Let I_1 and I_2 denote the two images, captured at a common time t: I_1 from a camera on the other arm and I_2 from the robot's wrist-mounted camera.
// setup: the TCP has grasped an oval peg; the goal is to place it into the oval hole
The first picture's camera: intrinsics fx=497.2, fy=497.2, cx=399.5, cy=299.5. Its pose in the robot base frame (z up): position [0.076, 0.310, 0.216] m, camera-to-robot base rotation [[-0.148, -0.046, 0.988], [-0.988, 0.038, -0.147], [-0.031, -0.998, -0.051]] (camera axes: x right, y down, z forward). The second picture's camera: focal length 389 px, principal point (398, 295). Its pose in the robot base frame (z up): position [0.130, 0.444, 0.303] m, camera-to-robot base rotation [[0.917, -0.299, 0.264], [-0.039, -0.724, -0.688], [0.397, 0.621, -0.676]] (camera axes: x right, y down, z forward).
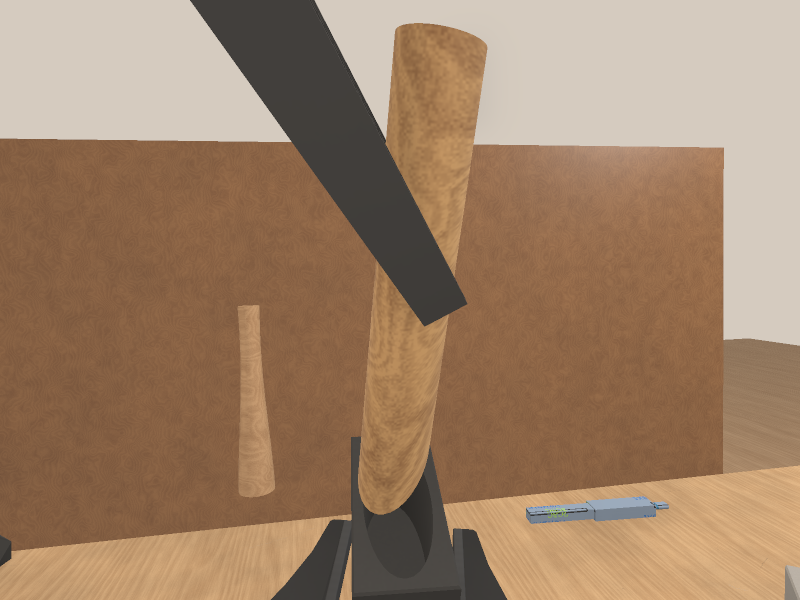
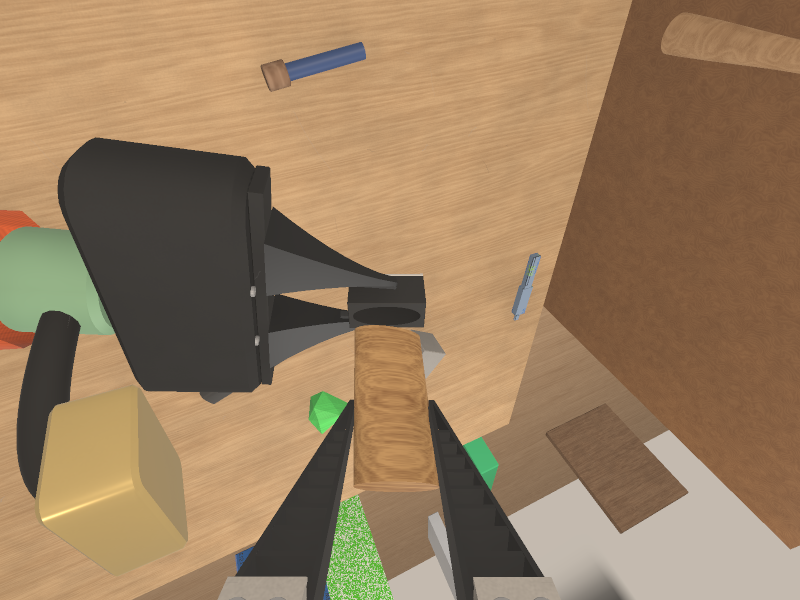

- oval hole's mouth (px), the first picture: (396, 499)
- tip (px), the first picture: (396, 450)
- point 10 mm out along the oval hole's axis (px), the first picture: (398, 461)
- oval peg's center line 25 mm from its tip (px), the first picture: (409, 334)
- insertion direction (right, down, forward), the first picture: [-0.03, 0.91, 0.42]
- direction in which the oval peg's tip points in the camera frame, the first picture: [-0.10, 0.92, 0.37]
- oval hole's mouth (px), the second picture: (386, 316)
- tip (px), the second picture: (387, 333)
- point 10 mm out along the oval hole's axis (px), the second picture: (386, 330)
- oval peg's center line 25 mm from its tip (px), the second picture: (390, 378)
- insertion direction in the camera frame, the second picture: [-0.02, -0.69, 0.73]
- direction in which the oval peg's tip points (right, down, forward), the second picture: [-0.07, -0.74, 0.67]
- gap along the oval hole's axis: 12.4 mm
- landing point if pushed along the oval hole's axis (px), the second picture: (387, 315)
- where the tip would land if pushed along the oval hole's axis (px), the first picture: (394, 497)
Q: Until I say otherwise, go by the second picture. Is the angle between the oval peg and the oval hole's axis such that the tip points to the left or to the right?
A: left
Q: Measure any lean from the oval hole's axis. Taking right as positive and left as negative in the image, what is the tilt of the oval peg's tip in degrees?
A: -2.6°
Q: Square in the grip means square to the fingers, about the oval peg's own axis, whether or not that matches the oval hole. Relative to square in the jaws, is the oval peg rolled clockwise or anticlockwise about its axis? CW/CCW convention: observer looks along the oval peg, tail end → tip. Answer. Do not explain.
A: clockwise
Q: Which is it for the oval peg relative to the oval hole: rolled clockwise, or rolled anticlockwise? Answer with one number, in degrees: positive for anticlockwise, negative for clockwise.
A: -16.4
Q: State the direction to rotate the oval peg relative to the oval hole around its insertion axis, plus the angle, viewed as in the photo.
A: counterclockwise, 16.4°
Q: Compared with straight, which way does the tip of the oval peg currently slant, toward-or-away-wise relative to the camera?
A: Toward the camera
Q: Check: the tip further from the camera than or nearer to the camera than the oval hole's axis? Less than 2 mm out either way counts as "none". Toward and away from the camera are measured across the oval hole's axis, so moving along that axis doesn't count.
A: none
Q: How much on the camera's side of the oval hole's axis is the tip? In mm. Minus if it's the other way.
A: 0.4
